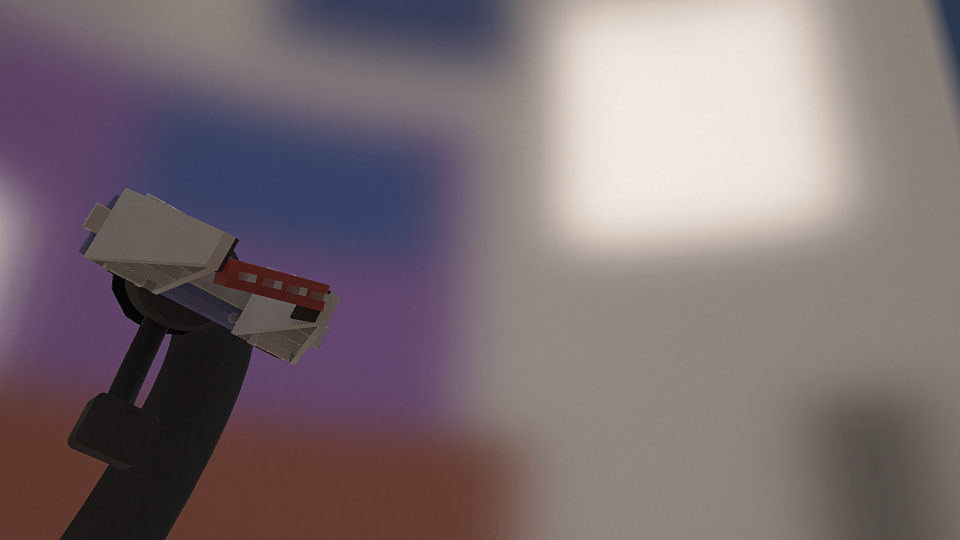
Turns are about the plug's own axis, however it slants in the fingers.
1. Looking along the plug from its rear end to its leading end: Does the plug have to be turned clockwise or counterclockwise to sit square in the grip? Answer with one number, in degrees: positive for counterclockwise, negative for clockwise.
13.9
